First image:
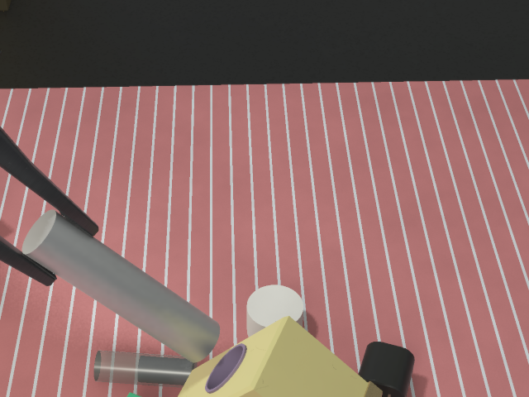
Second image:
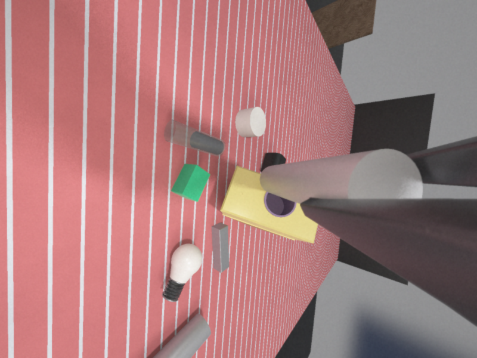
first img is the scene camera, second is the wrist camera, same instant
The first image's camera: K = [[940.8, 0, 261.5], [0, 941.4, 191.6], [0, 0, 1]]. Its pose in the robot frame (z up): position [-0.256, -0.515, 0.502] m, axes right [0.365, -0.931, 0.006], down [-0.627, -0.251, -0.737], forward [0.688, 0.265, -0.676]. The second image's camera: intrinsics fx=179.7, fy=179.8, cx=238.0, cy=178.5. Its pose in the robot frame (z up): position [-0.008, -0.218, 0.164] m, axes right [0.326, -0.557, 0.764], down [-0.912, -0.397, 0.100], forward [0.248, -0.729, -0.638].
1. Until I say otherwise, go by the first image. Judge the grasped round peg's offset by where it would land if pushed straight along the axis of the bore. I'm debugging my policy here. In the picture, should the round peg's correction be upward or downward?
Downward
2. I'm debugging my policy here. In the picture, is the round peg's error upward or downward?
Upward
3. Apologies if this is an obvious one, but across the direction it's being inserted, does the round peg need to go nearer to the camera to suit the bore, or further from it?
nearer
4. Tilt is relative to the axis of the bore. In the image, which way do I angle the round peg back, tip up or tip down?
Tip down
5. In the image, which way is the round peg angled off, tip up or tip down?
Tip up
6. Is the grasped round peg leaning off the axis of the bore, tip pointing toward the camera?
No
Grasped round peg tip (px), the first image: (203, 341)
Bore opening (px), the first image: (224, 367)
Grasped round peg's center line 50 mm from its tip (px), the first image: (137, 297)
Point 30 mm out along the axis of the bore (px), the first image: (183, 333)
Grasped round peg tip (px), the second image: (273, 179)
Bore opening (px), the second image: (280, 200)
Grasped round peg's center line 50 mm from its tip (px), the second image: (295, 181)
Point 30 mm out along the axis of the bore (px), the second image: (289, 195)
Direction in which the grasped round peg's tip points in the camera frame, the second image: [-0.12, -0.03, 0.99]
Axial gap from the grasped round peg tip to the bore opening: 13.4 mm
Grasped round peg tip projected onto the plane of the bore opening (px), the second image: (270, 182)
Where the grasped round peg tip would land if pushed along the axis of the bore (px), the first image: (220, 355)
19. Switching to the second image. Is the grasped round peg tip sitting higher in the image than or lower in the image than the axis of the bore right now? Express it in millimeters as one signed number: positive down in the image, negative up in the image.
-18.7
